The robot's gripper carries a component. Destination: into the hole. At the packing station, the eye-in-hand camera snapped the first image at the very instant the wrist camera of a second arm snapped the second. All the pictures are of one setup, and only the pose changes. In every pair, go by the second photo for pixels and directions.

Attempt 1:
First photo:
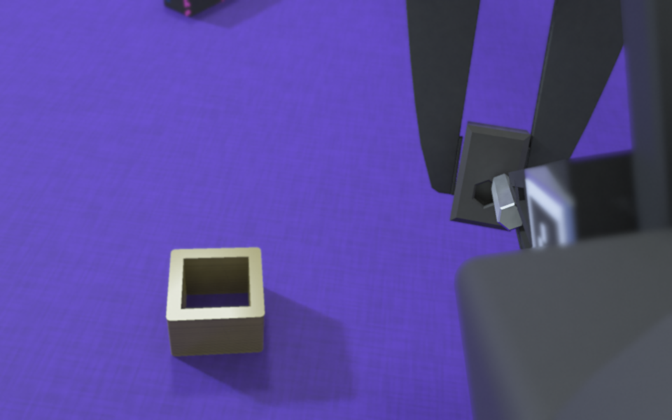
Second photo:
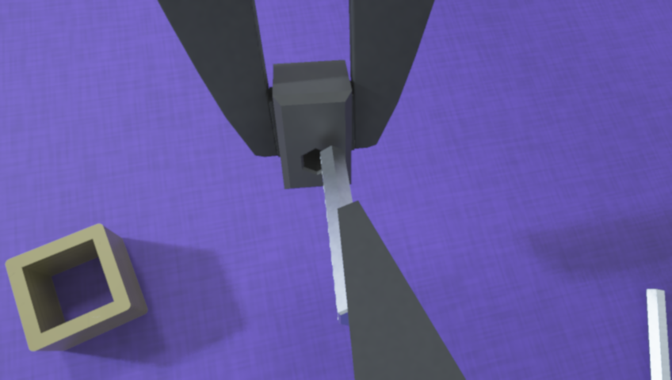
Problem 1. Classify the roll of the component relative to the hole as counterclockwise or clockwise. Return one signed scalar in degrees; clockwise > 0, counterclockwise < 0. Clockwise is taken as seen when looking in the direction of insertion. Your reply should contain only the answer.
-1
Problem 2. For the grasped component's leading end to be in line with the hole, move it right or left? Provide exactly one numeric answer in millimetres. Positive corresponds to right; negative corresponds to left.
-4
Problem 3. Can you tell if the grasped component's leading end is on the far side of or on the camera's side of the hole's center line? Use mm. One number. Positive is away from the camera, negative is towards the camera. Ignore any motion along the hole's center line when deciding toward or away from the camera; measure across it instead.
-4
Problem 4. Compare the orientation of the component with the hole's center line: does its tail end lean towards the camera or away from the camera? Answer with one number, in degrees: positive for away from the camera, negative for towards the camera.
0
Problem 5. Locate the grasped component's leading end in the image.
(332, 155)
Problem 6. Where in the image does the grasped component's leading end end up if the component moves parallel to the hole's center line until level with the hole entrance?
(331, 148)

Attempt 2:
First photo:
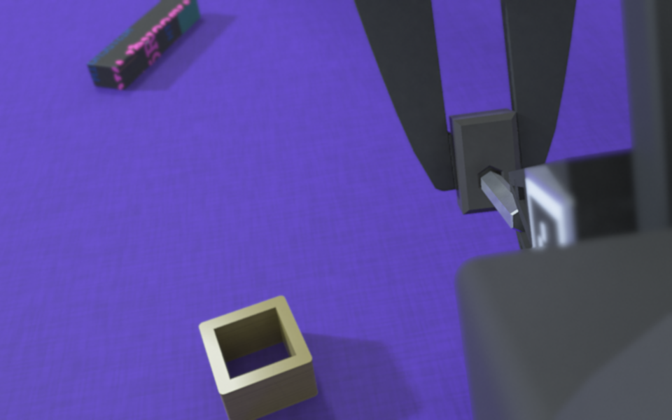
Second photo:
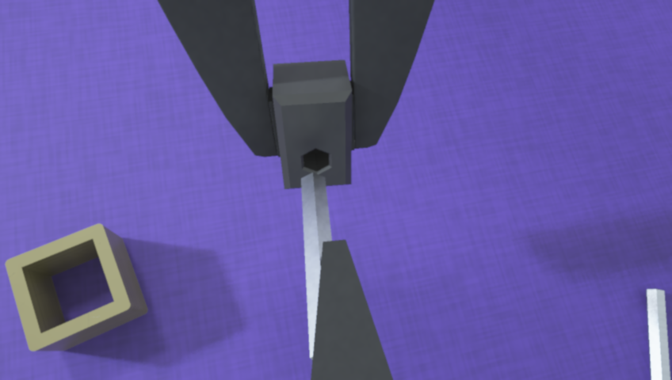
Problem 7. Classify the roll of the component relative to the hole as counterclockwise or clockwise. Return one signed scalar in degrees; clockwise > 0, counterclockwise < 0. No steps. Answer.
+2
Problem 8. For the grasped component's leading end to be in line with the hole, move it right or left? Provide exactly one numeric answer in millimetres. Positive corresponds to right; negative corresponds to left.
+1
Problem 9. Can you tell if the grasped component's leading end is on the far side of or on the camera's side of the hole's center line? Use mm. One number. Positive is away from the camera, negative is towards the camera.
-1
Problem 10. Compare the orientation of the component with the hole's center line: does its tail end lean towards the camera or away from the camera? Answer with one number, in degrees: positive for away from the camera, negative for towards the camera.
0
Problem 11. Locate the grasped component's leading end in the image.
(313, 181)
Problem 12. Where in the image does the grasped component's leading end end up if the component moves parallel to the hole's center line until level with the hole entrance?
(311, 158)

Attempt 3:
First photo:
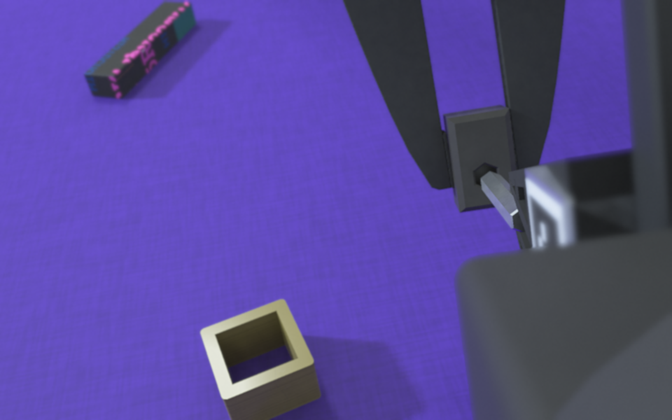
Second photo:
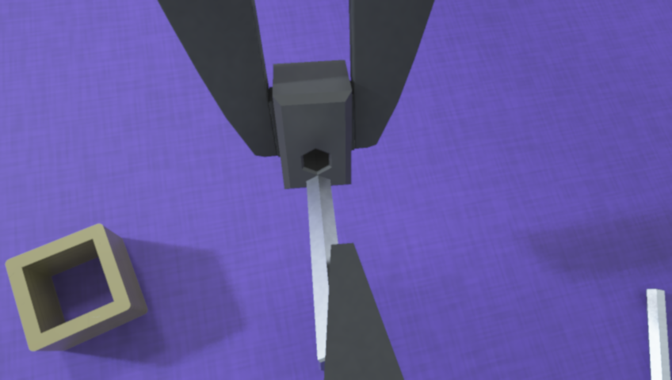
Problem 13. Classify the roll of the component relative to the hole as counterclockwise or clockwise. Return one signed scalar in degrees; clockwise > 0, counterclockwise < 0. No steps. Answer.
0
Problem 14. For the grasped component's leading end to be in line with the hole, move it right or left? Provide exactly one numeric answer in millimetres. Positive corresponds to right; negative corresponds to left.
0
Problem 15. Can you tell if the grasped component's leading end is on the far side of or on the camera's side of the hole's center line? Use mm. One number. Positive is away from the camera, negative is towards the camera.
0
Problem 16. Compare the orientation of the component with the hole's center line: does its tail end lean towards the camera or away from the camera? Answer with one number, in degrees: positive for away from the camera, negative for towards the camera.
0
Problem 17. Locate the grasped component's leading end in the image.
(318, 184)
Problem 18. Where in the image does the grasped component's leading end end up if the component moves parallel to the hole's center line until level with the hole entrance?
(316, 161)

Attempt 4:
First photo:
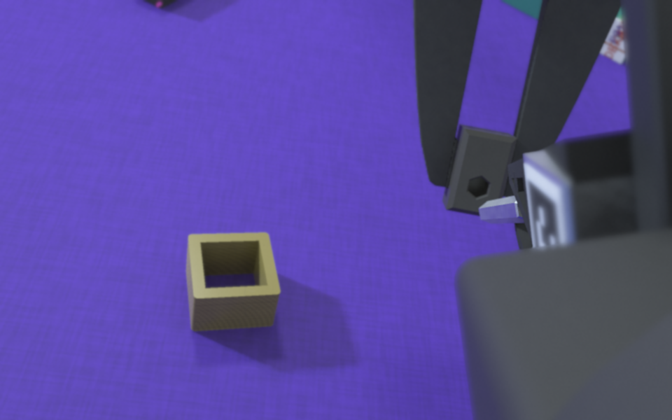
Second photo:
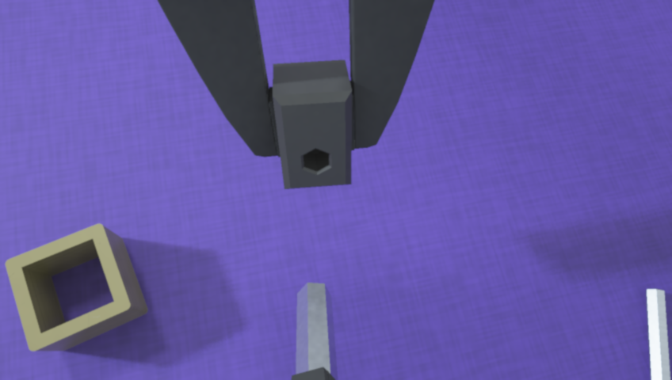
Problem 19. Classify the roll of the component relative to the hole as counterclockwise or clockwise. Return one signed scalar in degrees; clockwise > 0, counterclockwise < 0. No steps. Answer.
-20
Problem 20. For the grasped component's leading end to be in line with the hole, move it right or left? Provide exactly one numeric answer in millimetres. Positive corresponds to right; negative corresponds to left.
+3
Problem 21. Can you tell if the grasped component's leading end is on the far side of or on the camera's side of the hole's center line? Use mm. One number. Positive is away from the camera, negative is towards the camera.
0
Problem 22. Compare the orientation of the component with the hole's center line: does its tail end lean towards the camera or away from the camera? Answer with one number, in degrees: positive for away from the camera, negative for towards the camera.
-15
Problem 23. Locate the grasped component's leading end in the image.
(314, 293)
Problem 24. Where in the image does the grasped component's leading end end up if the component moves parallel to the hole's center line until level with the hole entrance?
(305, 162)

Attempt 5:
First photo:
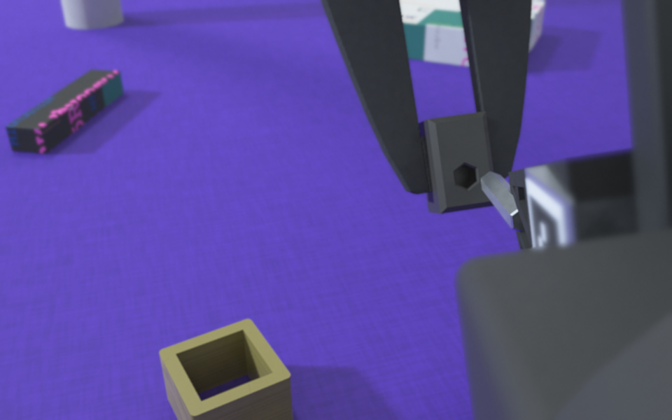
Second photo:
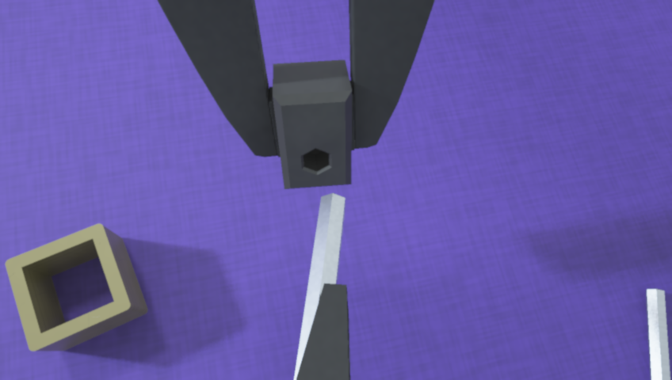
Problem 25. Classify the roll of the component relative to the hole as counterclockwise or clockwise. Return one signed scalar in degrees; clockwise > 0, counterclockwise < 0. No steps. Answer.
-2
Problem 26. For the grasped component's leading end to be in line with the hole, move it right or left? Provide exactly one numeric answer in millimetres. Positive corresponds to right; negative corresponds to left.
-3
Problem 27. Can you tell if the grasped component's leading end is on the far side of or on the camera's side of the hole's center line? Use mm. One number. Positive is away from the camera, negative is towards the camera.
+2
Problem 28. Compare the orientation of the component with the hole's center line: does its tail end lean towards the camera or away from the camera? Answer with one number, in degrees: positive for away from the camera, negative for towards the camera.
+9
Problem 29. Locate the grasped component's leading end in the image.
(333, 200)
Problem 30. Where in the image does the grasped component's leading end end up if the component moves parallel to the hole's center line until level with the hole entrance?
(329, 167)
